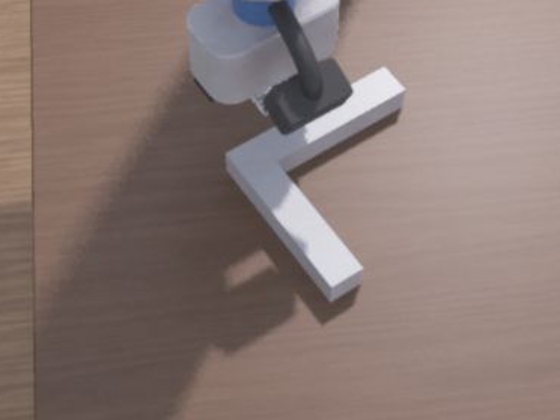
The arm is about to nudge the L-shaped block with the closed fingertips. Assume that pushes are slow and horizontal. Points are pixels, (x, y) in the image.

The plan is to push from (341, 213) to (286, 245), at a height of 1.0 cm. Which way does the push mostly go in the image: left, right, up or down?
left

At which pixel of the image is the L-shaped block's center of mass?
(310, 170)

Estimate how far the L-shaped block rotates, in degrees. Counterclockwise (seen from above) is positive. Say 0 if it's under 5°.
-18
